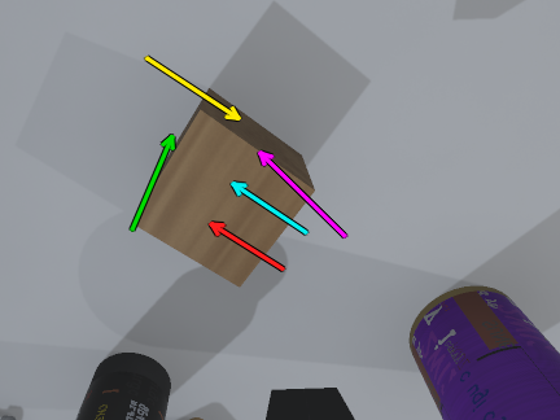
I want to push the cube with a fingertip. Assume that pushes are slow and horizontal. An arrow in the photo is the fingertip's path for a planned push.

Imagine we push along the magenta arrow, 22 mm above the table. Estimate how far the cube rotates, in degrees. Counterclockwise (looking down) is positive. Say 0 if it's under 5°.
41
